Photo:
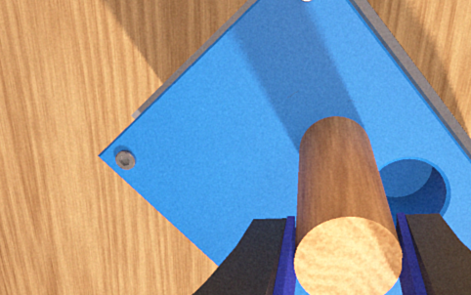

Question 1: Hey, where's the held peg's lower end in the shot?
(335, 150)

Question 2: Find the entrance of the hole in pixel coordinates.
(407, 197)

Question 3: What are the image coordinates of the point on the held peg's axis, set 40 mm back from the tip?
(344, 234)

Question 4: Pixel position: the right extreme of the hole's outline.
(446, 190)

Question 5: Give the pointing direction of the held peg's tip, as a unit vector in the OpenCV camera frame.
[0.00, -0.49, 0.87]

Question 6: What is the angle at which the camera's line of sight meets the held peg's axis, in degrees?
22°

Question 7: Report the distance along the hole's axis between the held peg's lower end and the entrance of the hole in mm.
2.1 mm

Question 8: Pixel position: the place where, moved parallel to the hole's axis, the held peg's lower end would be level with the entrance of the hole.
(335, 148)

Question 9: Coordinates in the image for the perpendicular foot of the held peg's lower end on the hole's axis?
(408, 200)

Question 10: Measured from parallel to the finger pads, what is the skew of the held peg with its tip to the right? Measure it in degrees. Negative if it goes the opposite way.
-2

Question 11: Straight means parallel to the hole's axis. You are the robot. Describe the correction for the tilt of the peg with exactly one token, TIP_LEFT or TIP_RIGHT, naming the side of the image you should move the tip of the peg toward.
TIP_RIGHT

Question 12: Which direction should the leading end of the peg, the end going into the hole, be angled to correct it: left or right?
right

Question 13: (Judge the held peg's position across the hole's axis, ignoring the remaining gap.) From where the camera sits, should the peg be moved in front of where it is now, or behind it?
behind

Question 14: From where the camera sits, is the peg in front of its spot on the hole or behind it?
in front

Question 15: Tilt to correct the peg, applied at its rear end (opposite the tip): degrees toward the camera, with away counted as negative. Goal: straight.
2°
